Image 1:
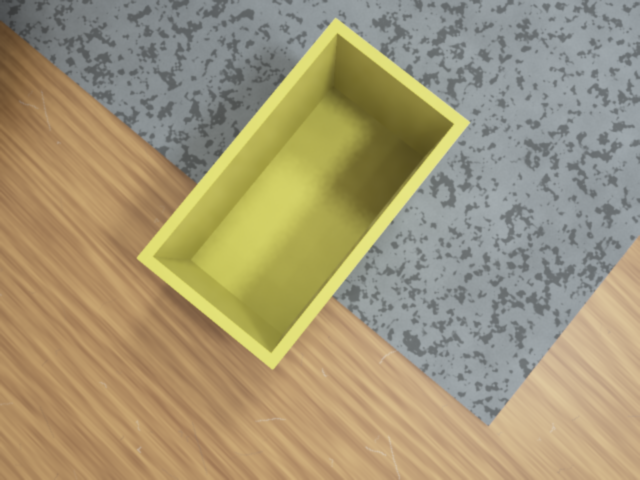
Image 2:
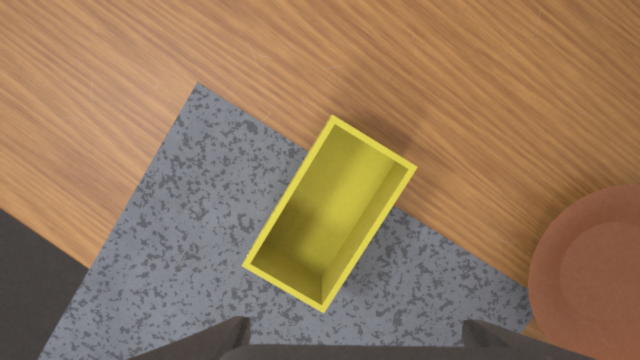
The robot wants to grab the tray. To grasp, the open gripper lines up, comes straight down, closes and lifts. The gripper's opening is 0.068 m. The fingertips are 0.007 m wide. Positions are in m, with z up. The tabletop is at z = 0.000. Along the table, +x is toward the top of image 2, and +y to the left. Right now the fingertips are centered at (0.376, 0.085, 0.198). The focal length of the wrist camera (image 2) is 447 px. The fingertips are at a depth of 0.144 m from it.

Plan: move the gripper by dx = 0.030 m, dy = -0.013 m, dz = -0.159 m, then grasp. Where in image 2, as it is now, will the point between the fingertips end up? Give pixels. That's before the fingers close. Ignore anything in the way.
(357, 173)

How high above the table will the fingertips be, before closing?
0.039 m

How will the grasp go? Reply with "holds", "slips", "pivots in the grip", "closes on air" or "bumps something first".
bumps something first

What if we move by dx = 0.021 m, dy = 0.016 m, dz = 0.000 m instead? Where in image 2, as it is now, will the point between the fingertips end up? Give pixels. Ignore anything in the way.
(304, 265)

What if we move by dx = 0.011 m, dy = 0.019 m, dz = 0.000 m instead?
(296, 295)

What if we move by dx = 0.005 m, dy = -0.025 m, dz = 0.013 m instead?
(443, 332)

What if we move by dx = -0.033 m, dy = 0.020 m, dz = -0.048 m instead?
(301, 348)

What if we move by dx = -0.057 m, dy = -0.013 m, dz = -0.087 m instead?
(367, 353)

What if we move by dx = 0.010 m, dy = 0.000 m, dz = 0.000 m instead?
(356, 299)

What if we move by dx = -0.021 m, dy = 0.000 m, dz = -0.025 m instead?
(350, 349)
